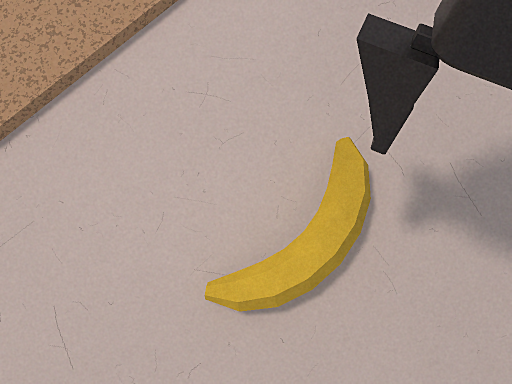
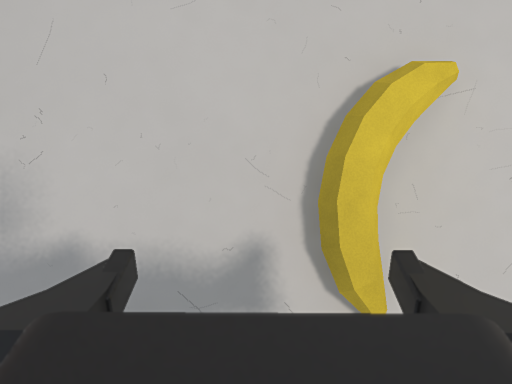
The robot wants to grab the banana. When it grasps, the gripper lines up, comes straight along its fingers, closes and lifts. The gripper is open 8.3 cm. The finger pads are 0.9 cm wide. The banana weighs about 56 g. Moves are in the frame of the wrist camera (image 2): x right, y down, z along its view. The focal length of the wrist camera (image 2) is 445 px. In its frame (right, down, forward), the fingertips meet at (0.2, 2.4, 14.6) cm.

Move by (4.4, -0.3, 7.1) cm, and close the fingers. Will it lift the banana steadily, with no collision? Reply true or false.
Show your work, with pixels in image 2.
Open fingertips: (264, 234) and (435, 235)
Their height above the table: 0.8 cm
Way in: clear.
The fingers overlap it by 1.9 cm from their tips.
Width at the pads: 2.8 cm
Once gripped, the pads press on it about 5° from head-on.
Weight: about 56 g
Center of mass: (370, 171)
The pads can hold that.
Answer: true

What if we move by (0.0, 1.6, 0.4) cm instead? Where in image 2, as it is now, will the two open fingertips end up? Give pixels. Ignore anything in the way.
(140, 308) and (385, 309)

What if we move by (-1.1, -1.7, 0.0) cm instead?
(101, 213) and (354, 214)
